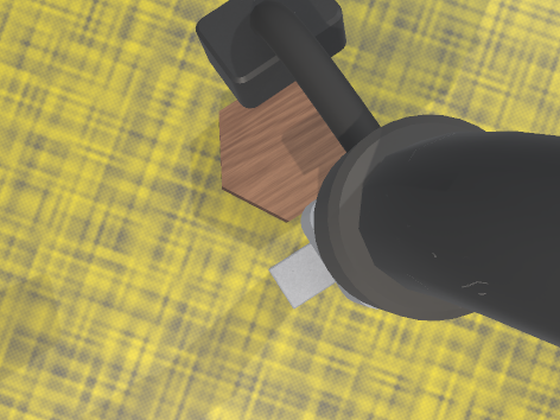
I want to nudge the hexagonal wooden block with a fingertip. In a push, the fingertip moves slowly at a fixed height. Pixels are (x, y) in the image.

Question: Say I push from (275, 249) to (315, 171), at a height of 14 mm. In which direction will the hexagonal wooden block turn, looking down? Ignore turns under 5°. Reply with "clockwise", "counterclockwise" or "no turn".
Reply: counterclockwise
